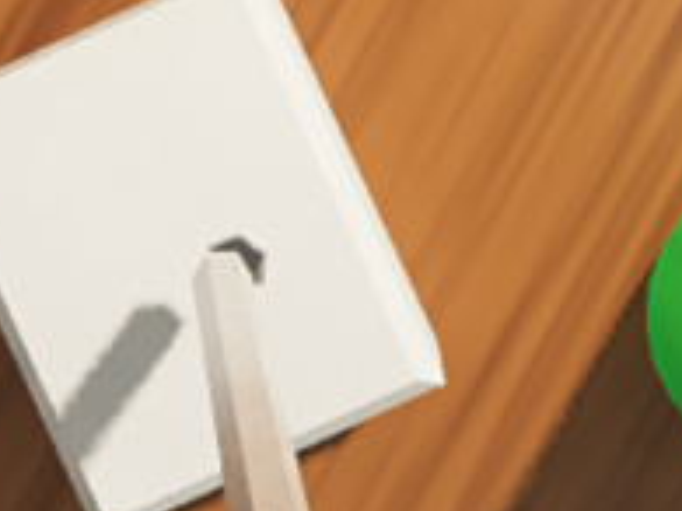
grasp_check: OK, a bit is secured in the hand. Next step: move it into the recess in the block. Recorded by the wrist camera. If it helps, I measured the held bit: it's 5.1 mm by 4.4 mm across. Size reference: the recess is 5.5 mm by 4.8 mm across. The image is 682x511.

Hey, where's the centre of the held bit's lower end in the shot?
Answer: (221, 275)
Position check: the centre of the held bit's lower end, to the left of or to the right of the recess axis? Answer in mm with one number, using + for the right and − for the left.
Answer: -0.7
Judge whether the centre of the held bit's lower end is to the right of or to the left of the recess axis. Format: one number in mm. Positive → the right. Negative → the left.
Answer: -0.7
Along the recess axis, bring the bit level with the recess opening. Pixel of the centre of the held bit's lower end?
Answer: (226, 253)
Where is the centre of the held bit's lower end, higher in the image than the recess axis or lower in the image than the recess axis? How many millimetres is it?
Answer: 1.4 mm higher
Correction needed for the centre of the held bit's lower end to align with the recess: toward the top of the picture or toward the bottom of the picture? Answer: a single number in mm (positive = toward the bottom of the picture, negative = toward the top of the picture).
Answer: 1.4
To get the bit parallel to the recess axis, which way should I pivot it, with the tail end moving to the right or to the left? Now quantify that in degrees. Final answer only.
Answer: 8° left
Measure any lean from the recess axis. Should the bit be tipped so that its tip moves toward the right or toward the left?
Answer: Its tip should move toward the right.
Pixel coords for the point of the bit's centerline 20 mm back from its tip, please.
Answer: (241, 377)
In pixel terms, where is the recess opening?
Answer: (233, 268)
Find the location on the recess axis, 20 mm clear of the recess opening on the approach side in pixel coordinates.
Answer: (219, 335)
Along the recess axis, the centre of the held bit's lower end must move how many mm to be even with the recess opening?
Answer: 7.6 mm
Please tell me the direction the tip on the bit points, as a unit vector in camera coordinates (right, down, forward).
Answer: [-0.14, -0.11, 0.98]
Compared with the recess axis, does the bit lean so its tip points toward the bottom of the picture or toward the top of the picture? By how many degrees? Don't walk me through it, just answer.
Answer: 7° up
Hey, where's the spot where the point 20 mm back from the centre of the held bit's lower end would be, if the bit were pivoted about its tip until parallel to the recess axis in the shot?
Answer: (204, 347)
